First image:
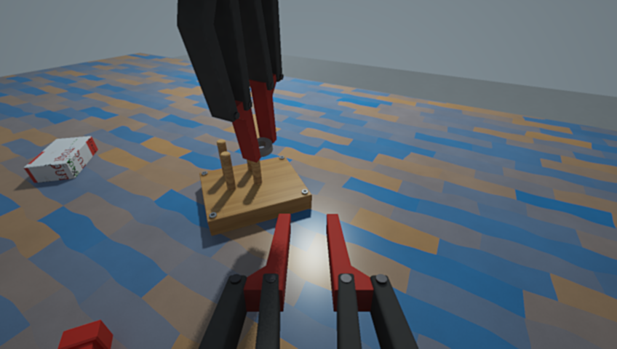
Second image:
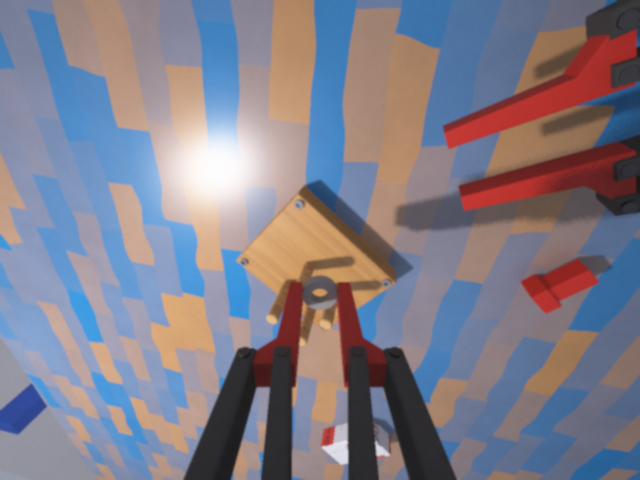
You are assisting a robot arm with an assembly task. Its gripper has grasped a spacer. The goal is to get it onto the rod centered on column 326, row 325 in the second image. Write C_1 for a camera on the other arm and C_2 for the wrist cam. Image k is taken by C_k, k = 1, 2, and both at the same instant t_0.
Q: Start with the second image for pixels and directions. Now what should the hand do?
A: Swing the spacer's tail end 9.6 degrees left and 4.7 degrees away from the camera, pivoting on its leading end. Shift the spacer 9 mm right and 39 mm away from the camera. Then slide it straight on.
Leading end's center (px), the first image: (261, 150)
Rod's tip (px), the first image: (225, 153)
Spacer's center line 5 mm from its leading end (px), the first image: (260, 145)
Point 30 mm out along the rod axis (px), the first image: (219, 123)
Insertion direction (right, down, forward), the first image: [-0.01, 0.83, 0.56]
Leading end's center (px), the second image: (320, 289)
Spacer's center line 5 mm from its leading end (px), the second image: (320, 294)
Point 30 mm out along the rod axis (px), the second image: (317, 362)
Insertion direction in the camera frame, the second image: [0.18, -0.48, 0.86]
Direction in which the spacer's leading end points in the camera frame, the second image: [0.00, -0.44, 0.90]
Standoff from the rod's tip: 12 mm
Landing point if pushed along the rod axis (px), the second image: (323, 277)
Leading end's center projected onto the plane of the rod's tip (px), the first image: (262, 162)
